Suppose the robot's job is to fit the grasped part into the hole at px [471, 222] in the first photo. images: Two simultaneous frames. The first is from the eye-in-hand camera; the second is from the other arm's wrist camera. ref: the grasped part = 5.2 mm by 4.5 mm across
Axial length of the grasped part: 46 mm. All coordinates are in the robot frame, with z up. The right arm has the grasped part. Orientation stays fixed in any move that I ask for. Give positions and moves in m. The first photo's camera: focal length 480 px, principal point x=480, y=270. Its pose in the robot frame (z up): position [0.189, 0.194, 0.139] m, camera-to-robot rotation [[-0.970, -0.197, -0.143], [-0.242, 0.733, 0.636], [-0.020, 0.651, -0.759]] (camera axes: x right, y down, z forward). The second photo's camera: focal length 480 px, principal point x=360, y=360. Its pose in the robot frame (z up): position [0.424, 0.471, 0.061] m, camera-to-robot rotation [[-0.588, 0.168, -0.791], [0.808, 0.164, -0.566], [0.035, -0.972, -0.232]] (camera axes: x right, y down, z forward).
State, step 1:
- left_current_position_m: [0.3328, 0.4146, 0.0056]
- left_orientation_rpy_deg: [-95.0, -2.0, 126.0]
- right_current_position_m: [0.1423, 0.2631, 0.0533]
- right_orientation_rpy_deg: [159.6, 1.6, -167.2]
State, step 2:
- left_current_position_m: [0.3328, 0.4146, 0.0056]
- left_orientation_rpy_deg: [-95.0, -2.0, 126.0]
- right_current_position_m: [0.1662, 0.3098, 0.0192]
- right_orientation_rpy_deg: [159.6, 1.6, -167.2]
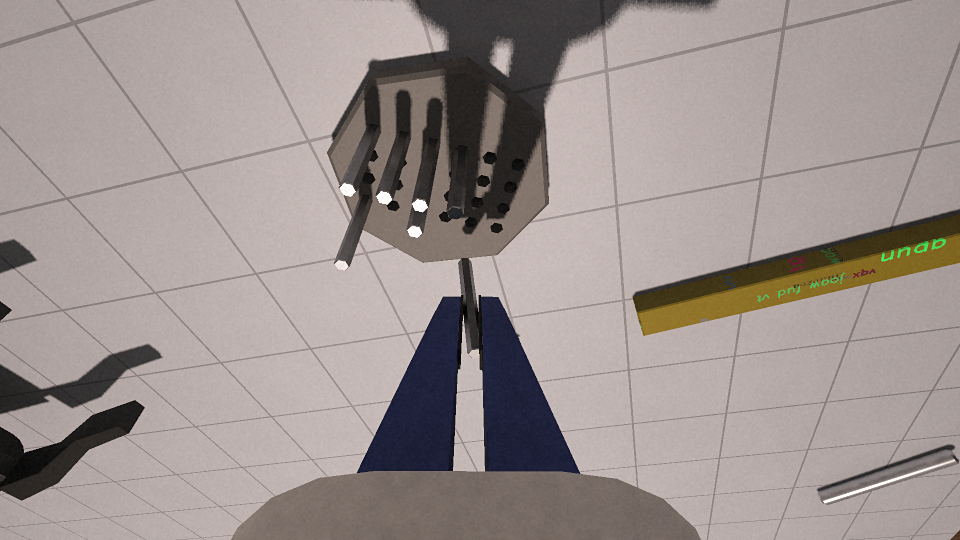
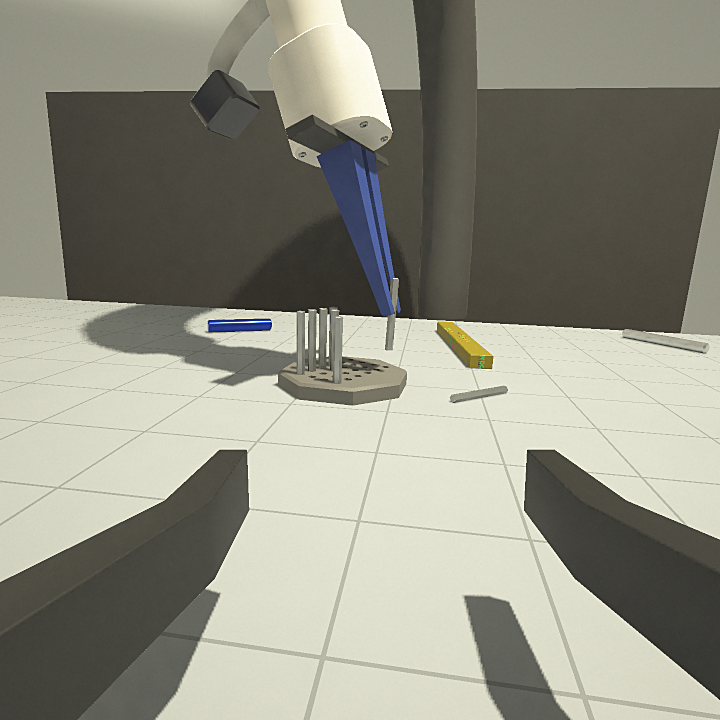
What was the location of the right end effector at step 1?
[0.1423, 0.2631, 0.0533]

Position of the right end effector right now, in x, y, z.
[0.1662, 0.3098, 0.0192]

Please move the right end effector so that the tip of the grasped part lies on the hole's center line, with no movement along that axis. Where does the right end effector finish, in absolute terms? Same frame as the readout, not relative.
[0.1662, 0.3012, 0.0192]
